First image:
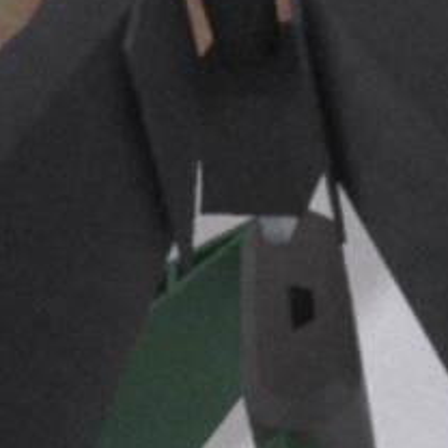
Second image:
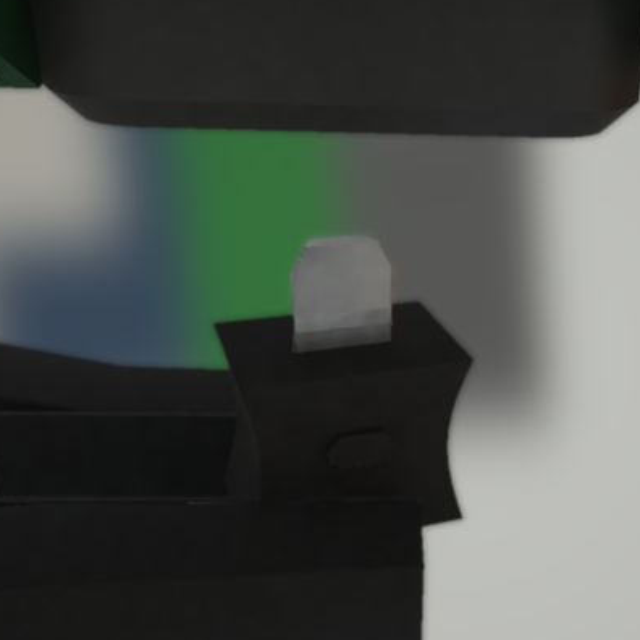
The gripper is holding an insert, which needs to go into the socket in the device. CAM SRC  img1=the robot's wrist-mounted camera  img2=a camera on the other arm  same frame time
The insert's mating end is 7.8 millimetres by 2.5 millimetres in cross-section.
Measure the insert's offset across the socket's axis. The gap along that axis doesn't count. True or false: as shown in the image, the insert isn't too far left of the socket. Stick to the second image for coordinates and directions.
True

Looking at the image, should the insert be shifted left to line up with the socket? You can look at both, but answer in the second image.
Yes
